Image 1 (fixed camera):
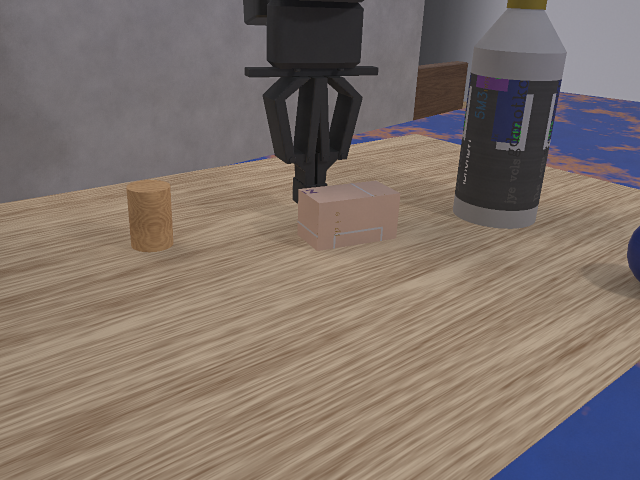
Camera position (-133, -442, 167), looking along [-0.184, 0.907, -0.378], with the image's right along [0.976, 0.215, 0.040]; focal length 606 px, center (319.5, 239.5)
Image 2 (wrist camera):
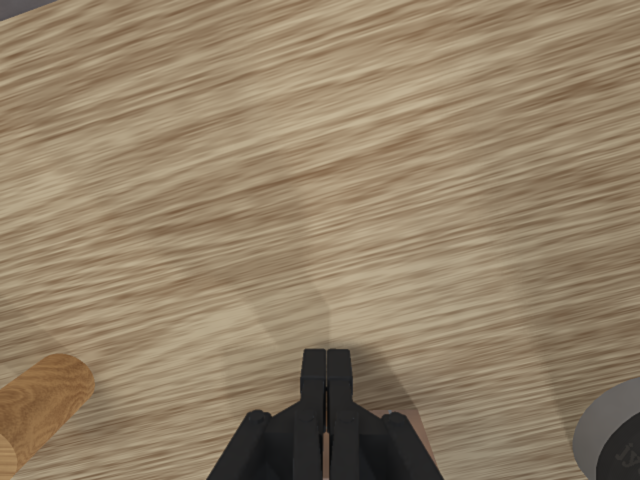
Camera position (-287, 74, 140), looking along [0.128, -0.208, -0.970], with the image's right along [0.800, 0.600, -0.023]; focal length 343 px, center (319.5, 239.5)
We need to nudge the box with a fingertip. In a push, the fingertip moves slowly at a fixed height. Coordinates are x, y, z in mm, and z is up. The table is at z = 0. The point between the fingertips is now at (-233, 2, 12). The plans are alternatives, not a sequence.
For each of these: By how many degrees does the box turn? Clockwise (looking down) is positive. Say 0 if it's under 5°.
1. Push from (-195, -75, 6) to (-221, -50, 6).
36
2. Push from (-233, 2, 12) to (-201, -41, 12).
-34
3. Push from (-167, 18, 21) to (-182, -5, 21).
0
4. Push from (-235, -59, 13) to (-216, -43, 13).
0
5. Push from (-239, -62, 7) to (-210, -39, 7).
0
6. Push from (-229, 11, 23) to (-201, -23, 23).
0
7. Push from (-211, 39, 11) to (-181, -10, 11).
32
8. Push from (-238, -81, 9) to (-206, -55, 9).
-6
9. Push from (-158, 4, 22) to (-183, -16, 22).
0
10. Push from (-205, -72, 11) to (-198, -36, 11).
10
